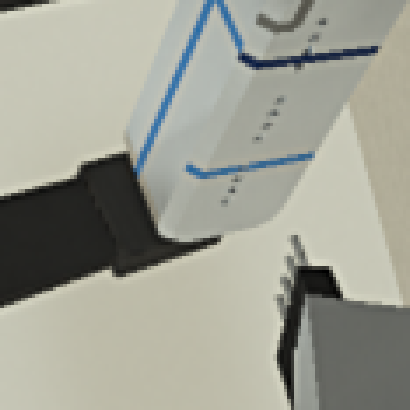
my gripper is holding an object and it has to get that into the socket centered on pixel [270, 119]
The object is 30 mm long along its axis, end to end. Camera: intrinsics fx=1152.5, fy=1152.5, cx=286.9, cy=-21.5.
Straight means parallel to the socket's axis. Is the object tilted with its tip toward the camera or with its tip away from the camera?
It's tilted 31.0° with its tip away from the camera.
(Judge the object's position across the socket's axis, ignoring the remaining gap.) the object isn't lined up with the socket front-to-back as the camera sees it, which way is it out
forward, toward the camera
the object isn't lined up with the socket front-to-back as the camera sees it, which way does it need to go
back, away from the camera
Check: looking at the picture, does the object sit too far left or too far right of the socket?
Too far left
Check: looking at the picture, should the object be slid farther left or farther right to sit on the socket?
Farther right
